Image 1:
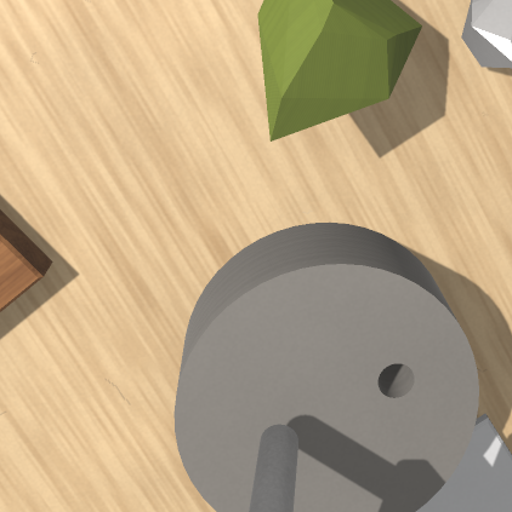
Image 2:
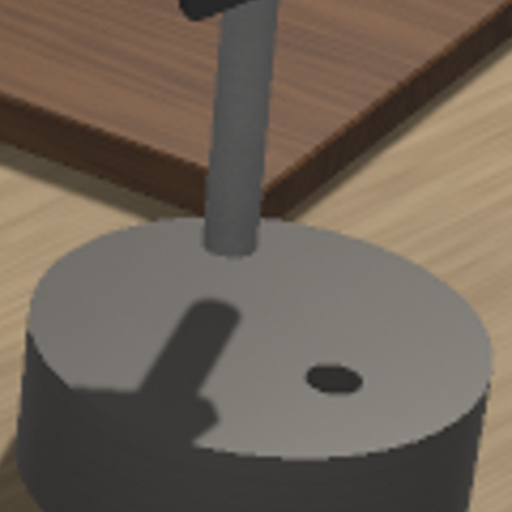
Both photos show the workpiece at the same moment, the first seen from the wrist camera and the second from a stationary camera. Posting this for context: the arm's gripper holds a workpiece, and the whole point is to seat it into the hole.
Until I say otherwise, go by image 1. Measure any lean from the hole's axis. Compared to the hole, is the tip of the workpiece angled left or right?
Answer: Right.

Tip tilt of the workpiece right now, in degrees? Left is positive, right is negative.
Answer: -7°

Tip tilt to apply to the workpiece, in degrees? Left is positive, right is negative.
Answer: +7°

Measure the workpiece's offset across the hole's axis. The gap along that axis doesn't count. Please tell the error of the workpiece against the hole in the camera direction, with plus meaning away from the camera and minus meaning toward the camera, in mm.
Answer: +1.5 mm

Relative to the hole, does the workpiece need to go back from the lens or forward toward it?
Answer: Forward toward the lens, 1.5 mm.

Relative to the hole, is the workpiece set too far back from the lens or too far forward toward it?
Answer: Too far back from the lens, 1.5 mm.

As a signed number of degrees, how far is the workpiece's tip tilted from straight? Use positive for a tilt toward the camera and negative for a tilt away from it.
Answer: -2°

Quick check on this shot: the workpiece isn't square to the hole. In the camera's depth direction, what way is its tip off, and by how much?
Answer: Away from the camera, 2°

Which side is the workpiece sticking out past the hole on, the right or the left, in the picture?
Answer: left
